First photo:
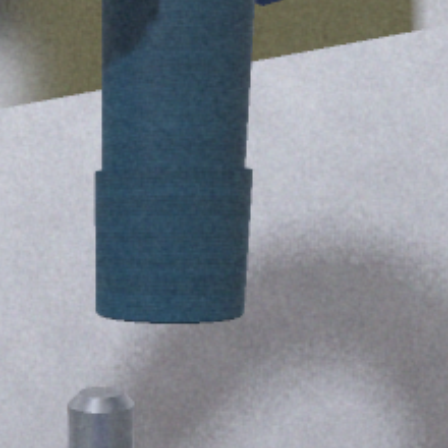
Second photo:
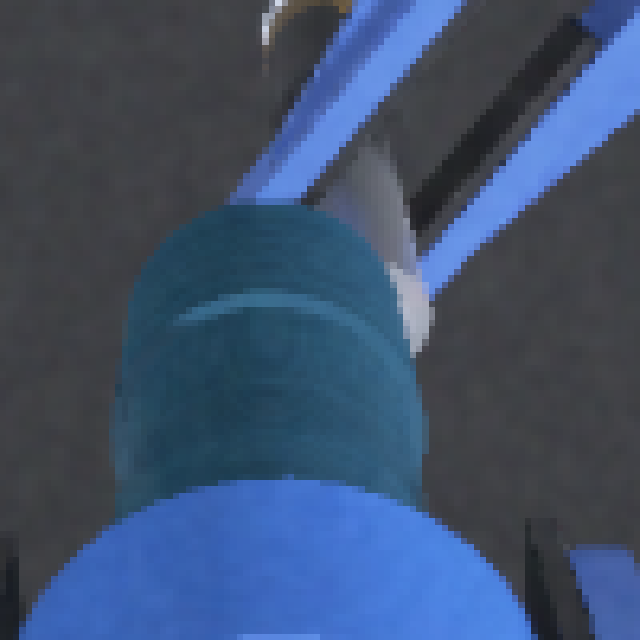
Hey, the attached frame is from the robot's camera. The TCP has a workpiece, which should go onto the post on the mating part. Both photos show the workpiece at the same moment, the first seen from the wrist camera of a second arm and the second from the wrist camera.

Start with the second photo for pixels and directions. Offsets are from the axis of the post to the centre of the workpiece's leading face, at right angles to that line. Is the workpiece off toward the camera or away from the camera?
toward the camera
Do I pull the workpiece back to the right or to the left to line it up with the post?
right
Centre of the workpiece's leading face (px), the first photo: (168, 313)
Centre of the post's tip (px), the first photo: (101, 392)
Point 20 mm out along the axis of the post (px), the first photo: (100, 243)
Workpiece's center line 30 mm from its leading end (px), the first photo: (175, 69)
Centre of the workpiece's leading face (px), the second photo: (264, 329)
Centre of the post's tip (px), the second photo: (373, 325)
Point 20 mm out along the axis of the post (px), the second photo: (392, 436)
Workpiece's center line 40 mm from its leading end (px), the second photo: (273, 620)
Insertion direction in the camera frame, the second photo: [-0.01, -0.32, 0.95]
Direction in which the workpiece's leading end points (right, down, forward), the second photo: [-0.01, -0.32, 0.95]
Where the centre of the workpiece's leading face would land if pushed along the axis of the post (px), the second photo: (263, 277)
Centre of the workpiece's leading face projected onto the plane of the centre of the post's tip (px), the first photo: (166, 387)
